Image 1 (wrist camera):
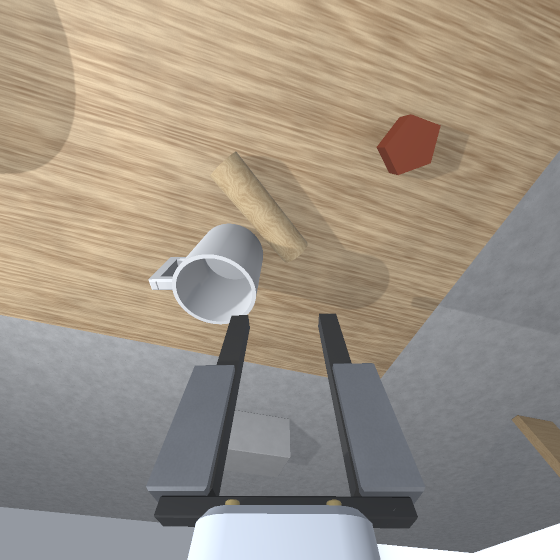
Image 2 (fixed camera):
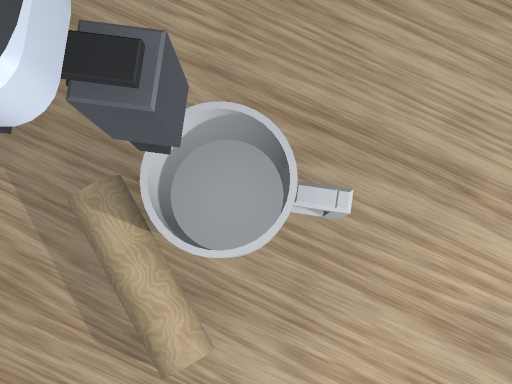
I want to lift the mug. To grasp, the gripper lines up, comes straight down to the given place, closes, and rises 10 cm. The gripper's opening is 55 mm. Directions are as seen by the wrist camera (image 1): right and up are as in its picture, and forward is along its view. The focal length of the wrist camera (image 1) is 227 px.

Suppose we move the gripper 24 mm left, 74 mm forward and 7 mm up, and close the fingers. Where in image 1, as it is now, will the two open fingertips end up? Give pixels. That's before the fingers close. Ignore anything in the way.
(236, 302) and (285, 301)

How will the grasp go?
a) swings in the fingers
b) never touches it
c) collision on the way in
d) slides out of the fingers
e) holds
c
